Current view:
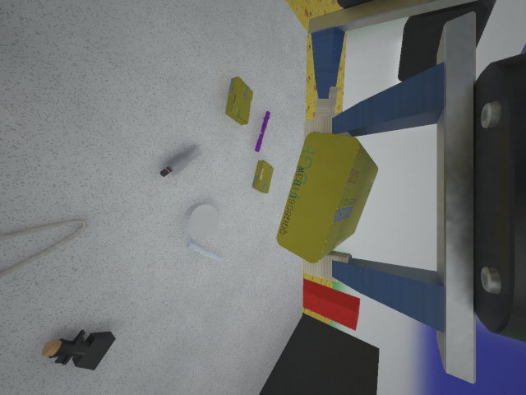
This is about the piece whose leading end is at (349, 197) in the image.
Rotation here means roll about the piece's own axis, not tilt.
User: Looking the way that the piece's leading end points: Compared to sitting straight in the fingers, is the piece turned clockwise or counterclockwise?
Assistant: Clockwise

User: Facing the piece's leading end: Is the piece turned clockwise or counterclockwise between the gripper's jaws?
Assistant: Counterclockwise
